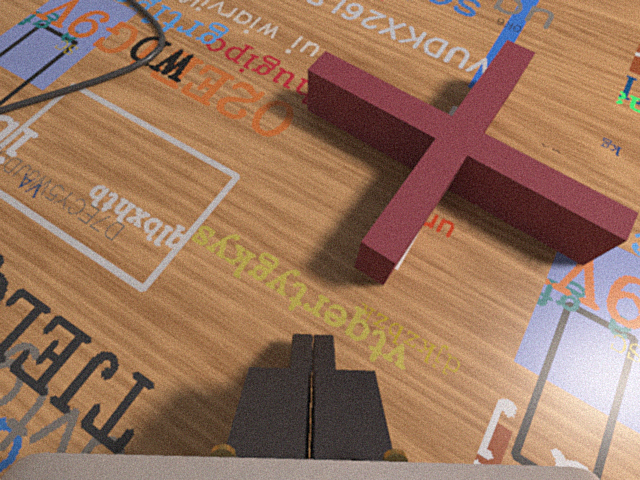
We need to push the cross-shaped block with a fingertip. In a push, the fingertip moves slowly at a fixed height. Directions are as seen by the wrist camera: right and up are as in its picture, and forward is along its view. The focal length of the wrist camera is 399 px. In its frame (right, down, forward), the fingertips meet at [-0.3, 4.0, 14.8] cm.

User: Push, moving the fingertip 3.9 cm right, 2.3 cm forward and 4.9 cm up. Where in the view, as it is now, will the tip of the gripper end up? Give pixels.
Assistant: [405, 218]

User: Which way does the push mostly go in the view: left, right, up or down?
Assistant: up

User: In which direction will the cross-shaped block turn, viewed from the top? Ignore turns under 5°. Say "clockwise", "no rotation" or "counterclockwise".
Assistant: no rotation

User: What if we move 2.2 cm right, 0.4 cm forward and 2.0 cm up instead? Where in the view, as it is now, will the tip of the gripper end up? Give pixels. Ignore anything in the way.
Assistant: [371, 292]
